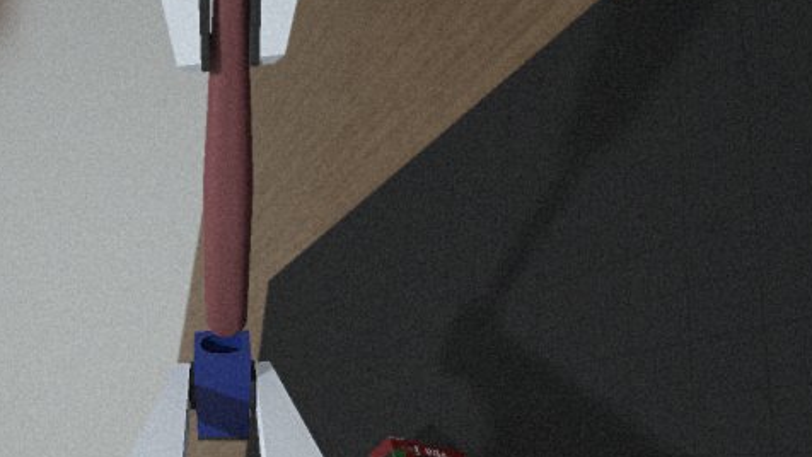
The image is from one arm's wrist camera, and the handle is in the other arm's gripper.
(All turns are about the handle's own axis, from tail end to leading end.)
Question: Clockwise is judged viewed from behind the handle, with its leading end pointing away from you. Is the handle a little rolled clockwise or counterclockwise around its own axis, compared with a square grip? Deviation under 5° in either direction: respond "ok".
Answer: ok
